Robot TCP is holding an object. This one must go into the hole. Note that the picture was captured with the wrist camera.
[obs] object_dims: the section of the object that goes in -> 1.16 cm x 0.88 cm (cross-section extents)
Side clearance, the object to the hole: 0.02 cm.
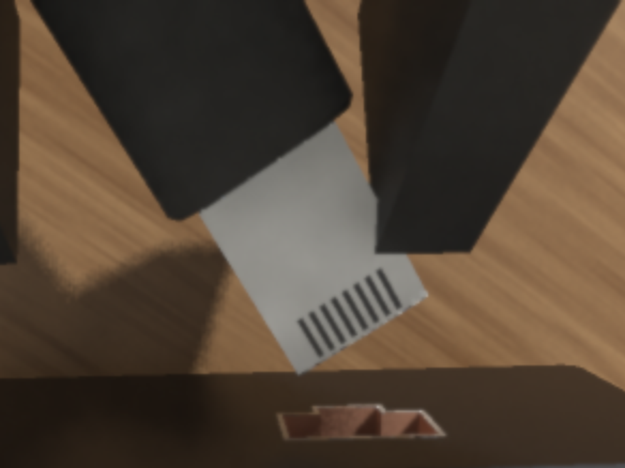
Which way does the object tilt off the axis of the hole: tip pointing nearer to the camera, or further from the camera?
further
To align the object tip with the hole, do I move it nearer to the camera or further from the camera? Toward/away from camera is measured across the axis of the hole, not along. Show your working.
Tip at (356, 328), hole at (357, 424)
Gap along the axis ≈ 7.6 mm
Pushed straight in, it lands at (352, 418)
Its miss has a component of 6.0 px further from the camera
Scale that way ≈ 3.23 px/mm
Offset = 6.0 / 3.23 = 1.9 mm
=> nearer
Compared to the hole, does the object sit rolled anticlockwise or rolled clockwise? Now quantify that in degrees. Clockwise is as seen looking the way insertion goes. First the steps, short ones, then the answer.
Across its tip, its midline runs from (295, 366) to (418, 289)
Matched to the hole, that would run from (294, 366) to (418, 289)
So it's rolled about 0°
=> 0°
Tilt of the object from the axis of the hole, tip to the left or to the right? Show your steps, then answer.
Tip at (356, 328)
20 mm back along its center line: (225, 102)
If it were straight, that would be at (365, 55)
The difference has a component of 137.7 px to the left
At about 13.6 px/mm, that's 137.7 / 13.6 = 10.1 mm
Its back end leans asin(10.1 / 20) = 30° that way, so its tip points to the right
=> right
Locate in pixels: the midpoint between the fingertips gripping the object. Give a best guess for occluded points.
(193, 149)
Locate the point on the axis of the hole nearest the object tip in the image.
(360, 333)
